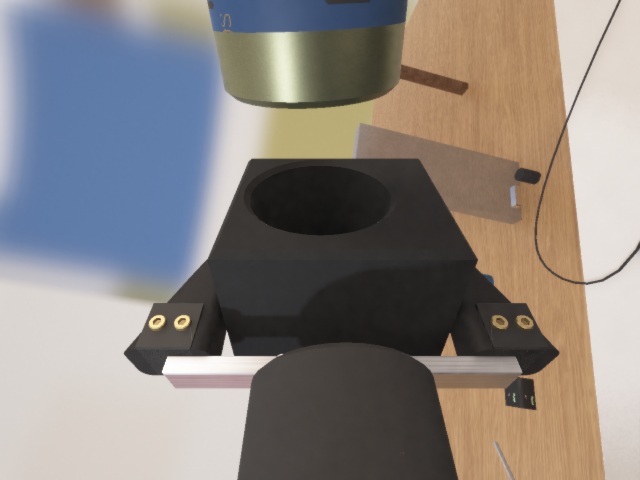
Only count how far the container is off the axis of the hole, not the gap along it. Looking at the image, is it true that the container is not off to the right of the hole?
Yes

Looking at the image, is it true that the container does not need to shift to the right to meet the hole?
No

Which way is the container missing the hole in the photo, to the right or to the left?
It's missing it to the left.

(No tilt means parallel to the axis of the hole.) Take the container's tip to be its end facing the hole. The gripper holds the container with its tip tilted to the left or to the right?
The tip is tilted to the right.

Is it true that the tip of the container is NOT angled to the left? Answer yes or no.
yes

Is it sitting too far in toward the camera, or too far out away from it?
Too far in toward the camera

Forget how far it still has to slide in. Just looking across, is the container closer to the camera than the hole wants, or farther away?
closer

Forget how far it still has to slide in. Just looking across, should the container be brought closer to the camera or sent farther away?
farther away
